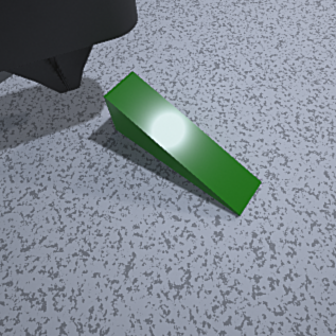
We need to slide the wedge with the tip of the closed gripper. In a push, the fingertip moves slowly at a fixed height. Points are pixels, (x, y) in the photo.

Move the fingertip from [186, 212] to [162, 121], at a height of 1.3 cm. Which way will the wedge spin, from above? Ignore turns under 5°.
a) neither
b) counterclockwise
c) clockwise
b
